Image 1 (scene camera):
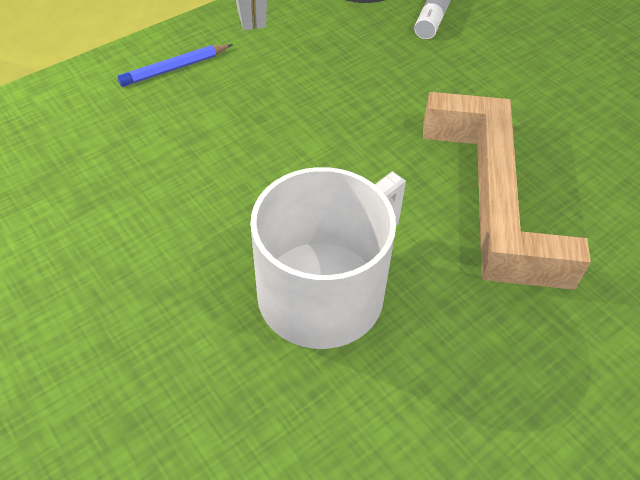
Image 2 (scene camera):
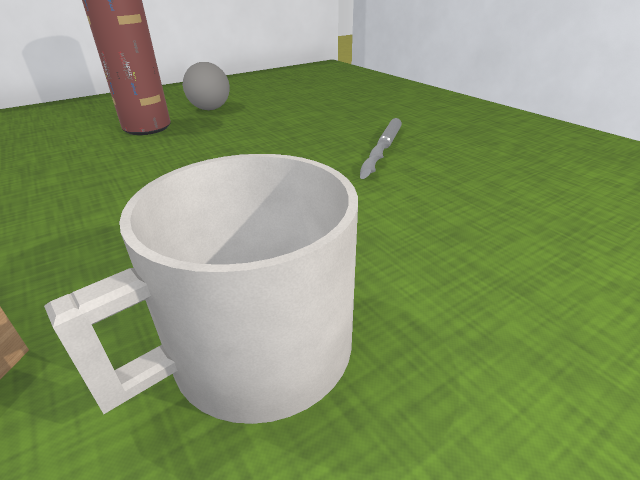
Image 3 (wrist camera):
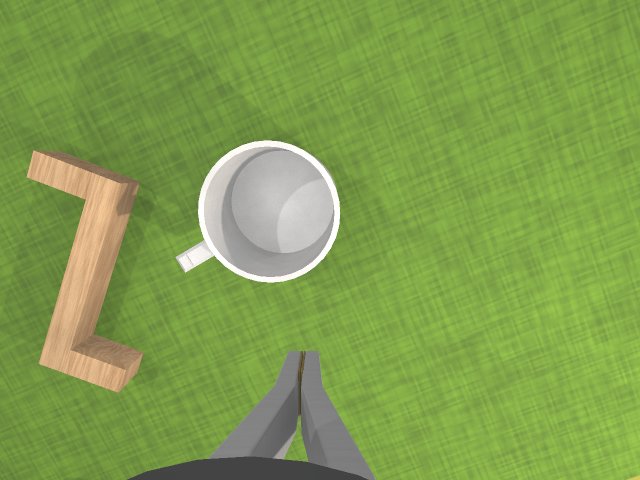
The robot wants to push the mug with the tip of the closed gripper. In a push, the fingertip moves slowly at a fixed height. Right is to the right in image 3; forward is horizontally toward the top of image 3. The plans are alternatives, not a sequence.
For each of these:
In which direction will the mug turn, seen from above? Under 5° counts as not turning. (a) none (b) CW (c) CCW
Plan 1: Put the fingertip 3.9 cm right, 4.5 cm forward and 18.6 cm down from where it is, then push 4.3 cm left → a
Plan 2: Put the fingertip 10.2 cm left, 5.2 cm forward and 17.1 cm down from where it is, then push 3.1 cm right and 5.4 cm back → c
